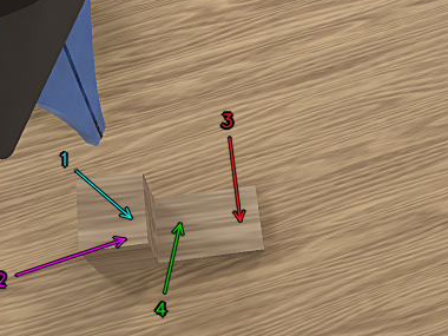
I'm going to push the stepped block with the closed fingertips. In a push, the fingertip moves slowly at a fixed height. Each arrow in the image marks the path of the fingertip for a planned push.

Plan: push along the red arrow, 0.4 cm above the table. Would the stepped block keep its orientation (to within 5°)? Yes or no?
No
